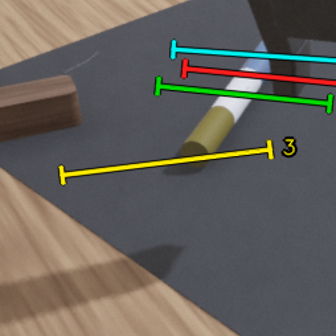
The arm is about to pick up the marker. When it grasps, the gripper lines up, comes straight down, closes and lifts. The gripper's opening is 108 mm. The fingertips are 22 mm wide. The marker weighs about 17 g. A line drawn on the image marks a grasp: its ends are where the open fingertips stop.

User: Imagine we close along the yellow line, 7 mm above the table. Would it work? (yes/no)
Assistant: no
